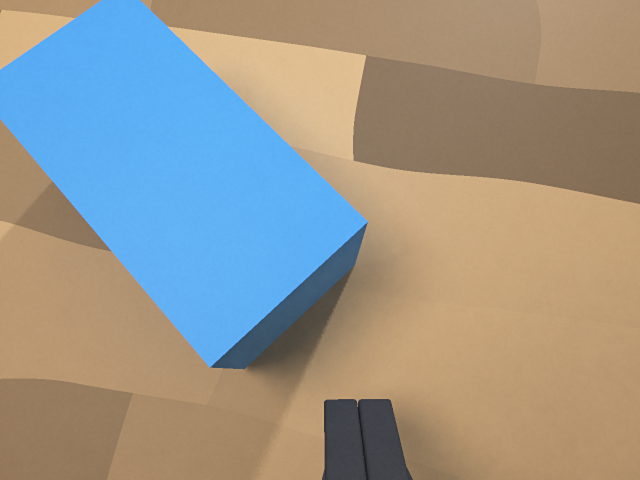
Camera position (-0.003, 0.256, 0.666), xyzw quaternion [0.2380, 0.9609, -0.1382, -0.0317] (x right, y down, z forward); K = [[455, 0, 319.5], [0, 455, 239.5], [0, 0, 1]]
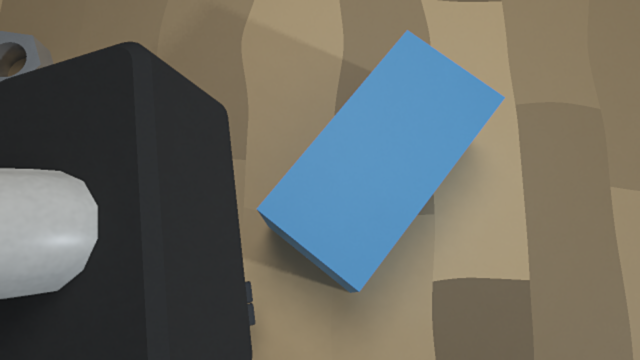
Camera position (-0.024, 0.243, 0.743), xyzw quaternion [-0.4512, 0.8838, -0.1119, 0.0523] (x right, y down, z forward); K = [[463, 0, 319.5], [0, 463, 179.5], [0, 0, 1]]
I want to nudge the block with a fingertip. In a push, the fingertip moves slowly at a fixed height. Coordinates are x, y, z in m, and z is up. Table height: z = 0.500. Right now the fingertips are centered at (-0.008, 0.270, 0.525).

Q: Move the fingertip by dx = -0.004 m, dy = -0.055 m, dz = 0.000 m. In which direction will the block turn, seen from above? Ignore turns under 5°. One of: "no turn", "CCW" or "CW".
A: CCW

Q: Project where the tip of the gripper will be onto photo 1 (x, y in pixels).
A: (284, 242)
